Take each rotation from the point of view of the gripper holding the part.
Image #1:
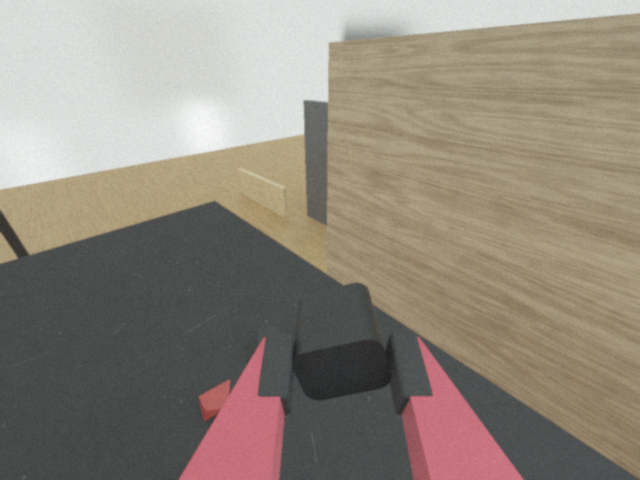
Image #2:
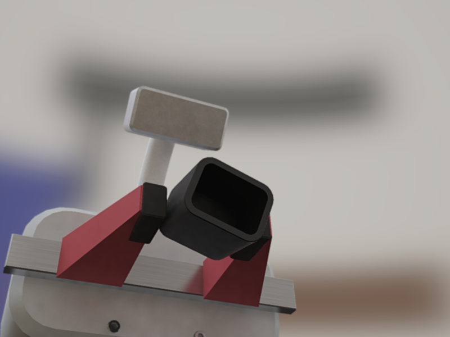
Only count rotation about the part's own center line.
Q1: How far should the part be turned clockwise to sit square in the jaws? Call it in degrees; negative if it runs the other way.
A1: 16
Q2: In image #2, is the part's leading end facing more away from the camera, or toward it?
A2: toward
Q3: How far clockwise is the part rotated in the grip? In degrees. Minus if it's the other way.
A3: -16
